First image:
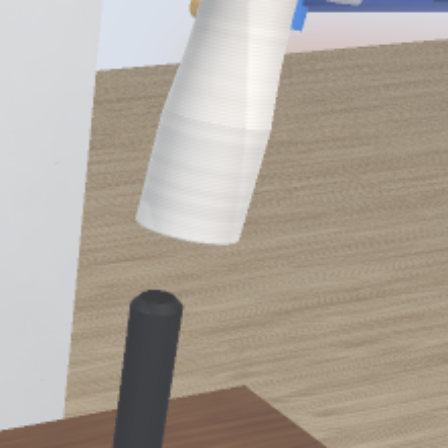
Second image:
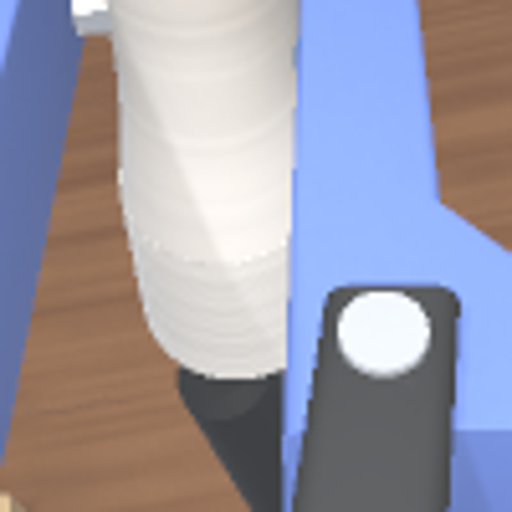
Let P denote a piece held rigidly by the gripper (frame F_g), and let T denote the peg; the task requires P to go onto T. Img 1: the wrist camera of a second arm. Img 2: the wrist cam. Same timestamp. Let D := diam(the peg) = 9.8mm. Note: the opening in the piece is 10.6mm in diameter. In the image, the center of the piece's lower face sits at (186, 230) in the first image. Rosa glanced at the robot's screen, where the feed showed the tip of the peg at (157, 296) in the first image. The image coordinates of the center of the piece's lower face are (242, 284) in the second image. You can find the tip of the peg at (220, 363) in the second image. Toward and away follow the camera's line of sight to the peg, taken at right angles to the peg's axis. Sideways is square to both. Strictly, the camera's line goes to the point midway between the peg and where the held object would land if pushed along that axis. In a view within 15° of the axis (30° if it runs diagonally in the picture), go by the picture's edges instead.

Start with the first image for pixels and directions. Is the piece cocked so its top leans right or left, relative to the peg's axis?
right

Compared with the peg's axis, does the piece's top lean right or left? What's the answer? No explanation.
right

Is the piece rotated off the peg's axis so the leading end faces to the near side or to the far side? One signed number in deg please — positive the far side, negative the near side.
-8

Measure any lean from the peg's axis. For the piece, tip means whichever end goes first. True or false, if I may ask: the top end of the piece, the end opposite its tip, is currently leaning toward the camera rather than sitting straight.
False

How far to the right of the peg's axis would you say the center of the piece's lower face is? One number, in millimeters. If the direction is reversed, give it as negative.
3.4

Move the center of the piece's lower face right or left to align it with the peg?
left

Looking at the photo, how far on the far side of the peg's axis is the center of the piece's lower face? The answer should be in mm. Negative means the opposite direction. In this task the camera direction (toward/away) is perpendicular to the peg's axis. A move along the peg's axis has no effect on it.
4.2
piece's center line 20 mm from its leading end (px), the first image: (217, 114)
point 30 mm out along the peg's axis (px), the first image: (181, 129)
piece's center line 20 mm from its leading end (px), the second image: (226, 161)
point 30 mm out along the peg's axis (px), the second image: (133, 211)
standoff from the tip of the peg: 11.4 mm
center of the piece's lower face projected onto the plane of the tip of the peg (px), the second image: (270, 338)
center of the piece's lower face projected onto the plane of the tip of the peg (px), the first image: (177, 289)
